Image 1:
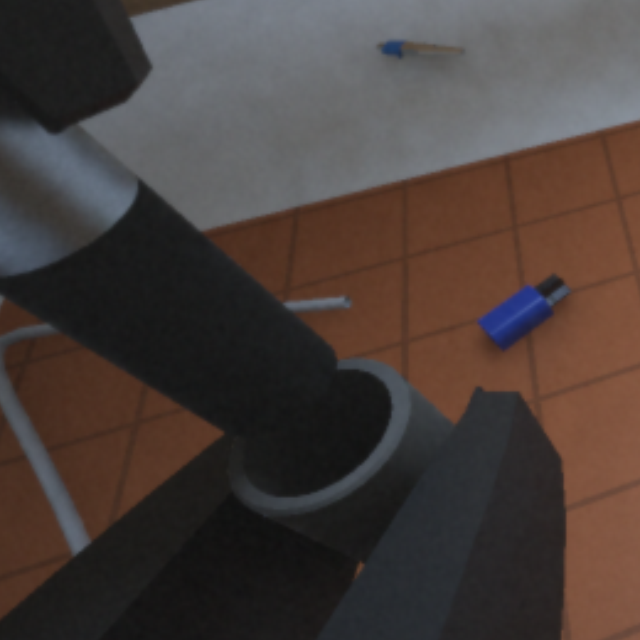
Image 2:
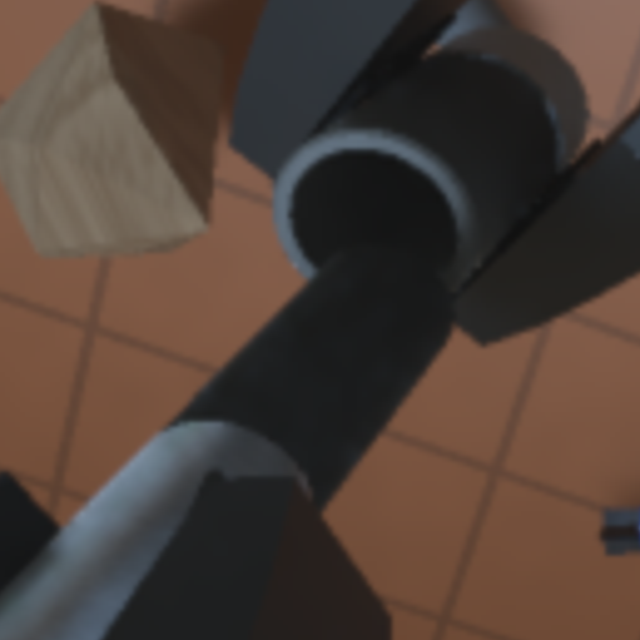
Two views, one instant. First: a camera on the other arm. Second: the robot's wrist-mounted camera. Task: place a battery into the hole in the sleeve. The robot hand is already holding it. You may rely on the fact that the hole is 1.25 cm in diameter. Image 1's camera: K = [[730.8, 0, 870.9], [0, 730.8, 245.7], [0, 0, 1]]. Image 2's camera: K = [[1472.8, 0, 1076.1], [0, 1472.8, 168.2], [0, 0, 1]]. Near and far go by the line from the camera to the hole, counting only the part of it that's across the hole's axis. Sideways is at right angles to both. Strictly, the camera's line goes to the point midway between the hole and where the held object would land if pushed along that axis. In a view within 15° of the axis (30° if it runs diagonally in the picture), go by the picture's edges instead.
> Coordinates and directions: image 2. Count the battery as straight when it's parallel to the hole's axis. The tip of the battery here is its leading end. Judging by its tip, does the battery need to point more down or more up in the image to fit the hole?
down
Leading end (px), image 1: (278,386)
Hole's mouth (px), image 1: (319,429)
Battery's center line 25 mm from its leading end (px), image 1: (30,203)
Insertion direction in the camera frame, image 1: [0.00, 0.61, 0.79]
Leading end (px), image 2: (386,304)
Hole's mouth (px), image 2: (373,225)
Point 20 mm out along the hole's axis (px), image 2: (234,351)
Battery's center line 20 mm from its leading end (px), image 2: (254,459)
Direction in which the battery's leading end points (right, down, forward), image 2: [-0.01, -0.40, 0.92]
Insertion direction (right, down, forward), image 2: [-0.01, -0.36, 0.93]
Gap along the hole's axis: 1.4 mm
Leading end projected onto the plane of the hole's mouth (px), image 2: (394,296)
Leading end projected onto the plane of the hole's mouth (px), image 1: (288,393)
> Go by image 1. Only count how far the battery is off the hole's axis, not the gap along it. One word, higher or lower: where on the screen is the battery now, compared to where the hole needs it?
higher
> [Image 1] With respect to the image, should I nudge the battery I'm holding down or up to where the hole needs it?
down
